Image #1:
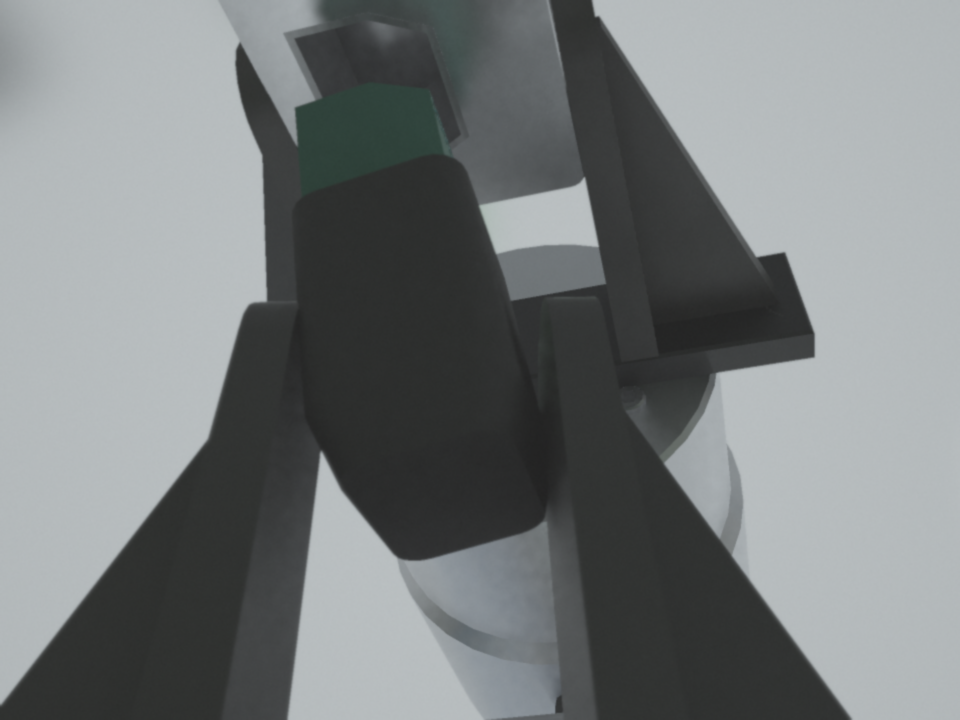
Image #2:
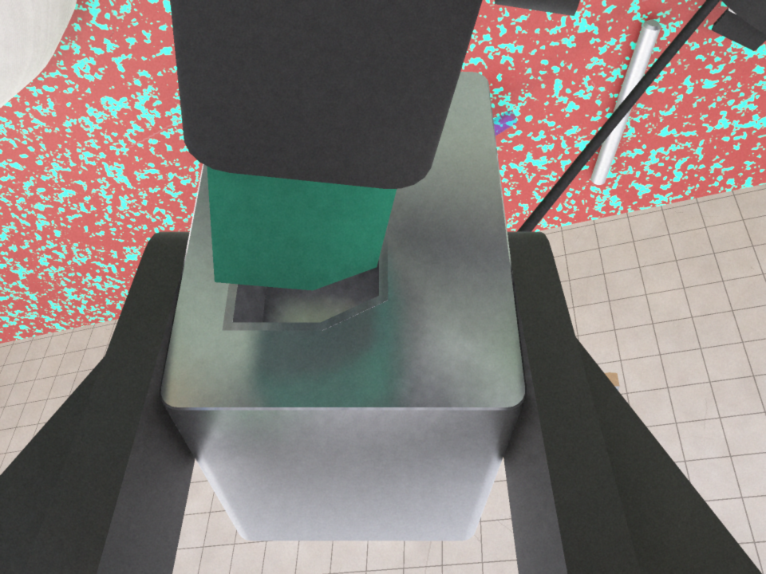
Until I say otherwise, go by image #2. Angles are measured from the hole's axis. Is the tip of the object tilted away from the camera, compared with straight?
Yes
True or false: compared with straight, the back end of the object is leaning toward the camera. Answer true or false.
true
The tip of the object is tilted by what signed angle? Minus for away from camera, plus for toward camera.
-1.9°
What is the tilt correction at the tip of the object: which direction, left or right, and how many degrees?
Right, 8.7°
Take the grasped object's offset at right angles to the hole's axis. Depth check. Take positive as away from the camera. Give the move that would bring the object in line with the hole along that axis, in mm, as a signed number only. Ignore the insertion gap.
+1.8
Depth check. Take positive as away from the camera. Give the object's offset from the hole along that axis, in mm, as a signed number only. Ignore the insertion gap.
-1.8
